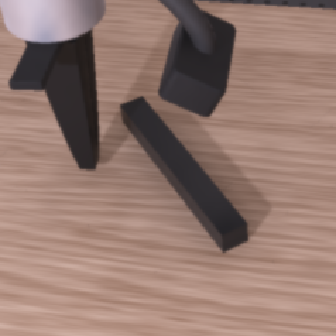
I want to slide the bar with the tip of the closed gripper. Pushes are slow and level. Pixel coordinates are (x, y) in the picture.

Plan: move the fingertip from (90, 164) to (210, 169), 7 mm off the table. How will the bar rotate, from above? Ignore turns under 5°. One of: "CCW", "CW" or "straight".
CW
